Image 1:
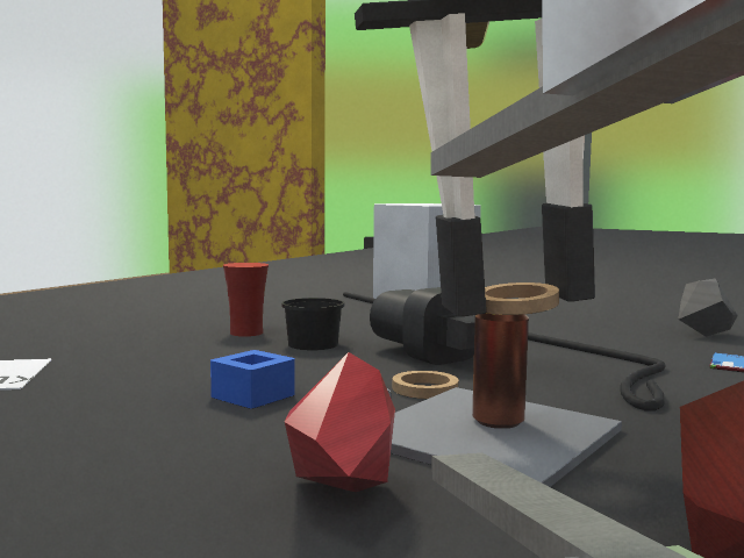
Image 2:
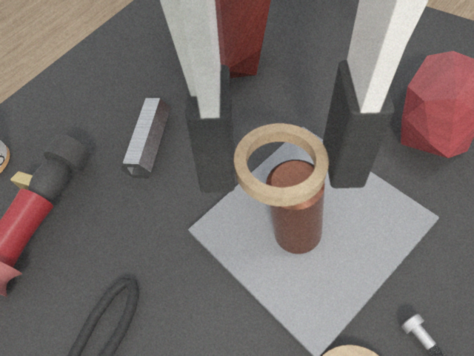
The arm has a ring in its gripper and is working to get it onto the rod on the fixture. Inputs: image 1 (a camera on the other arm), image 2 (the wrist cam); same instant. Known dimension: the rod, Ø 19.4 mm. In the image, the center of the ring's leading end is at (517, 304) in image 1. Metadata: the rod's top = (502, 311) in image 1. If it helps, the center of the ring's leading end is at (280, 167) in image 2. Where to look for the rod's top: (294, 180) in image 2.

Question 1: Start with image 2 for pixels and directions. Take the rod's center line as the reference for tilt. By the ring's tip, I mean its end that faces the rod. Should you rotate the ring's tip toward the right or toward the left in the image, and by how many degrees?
Toward the right, 6°
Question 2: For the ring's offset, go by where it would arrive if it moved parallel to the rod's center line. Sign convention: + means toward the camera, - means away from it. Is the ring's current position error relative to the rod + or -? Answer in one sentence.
The error is -.
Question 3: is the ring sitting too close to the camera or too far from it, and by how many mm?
too far from the camera, 4 mm
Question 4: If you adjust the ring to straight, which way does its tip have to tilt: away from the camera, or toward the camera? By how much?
Away from the camera, 3 degrees
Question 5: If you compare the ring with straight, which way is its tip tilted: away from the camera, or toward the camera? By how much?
Toward the camera, 3 degrees
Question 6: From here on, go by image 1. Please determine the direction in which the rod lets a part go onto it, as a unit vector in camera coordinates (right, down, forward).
[-0.01, 0.99, 0.12]
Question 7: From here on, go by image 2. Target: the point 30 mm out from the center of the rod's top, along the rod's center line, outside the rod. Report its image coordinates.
(291, 121)
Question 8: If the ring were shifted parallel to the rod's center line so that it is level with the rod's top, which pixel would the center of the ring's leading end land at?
(280, 172)
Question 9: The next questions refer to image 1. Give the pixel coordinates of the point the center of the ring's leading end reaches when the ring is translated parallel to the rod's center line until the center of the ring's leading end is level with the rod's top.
(516, 312)
